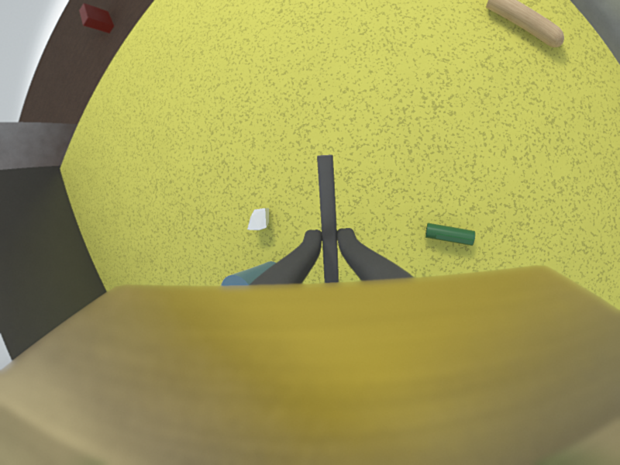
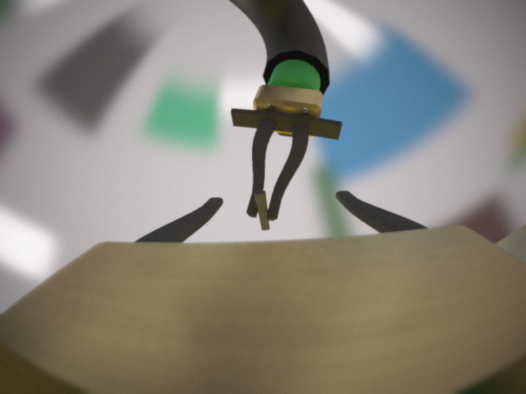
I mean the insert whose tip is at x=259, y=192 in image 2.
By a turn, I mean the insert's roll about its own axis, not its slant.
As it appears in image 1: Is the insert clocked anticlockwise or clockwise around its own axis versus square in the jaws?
Clockwise
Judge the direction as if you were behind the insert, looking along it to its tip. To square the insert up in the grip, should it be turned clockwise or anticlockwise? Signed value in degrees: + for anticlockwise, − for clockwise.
18
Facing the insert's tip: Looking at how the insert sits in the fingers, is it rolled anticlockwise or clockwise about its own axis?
Anticlockwise
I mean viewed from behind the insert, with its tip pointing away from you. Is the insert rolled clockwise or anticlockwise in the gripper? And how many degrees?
Clockwise, 18°
